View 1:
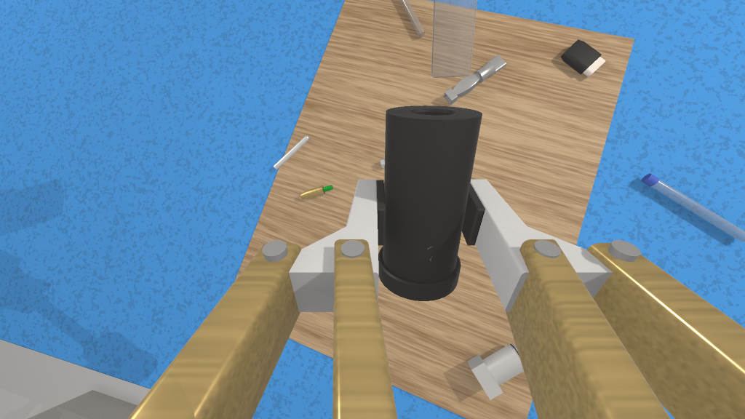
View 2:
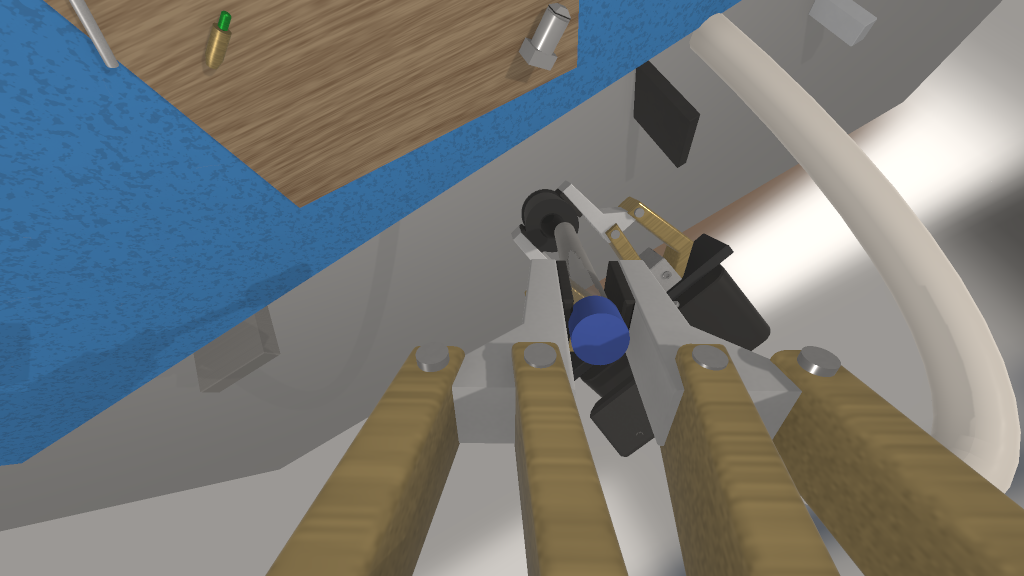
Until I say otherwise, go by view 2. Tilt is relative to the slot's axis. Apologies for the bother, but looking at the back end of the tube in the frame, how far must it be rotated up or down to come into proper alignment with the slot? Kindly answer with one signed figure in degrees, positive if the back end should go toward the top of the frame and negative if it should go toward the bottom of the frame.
+2°

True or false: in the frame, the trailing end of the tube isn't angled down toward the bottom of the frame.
False

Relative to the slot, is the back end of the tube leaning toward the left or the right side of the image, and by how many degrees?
Toward the left side, 3 degrees

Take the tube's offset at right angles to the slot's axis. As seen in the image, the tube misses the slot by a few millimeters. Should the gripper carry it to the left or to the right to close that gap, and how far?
To the left, 4.4 mm

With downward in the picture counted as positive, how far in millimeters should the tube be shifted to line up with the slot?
-1.2 mm

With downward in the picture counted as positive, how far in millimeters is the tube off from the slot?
+1.2 mm
